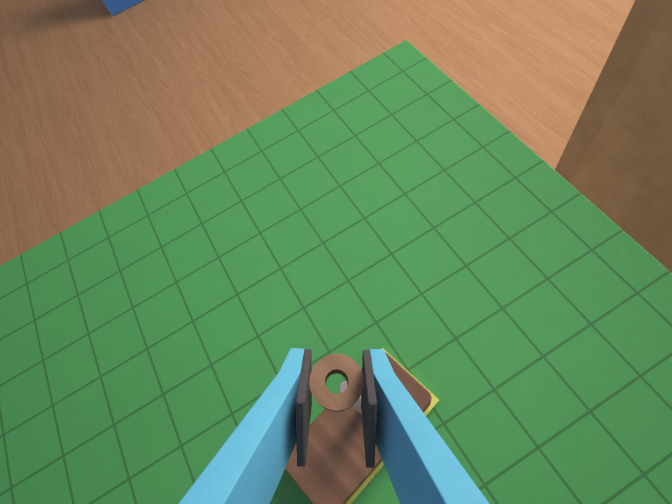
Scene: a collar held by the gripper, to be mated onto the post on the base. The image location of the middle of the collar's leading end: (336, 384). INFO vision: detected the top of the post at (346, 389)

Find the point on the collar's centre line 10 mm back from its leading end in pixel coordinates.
(336, 382)
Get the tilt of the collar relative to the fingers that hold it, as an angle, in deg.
37°
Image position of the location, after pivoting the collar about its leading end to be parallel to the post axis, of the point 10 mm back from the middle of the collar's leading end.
(331, 379)
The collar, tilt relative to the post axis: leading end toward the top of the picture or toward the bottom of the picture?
Up
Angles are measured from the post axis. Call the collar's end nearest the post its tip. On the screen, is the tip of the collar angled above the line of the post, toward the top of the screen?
Yes
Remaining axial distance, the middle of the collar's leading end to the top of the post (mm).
Hard to tell when looking along the axis: roughly 7 to 25 mm. A look from the side would settle it.
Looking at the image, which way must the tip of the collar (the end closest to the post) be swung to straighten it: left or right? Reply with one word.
right
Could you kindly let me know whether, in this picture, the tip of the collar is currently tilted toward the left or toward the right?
The tip is tilted toward the left.
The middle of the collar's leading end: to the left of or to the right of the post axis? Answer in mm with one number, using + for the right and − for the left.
-2.2
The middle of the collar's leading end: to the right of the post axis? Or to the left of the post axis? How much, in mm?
Left, 2.2 mm
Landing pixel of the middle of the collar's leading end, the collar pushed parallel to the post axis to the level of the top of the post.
(341, 389)
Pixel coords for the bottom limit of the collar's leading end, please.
(336, 411)
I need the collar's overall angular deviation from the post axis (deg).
10°
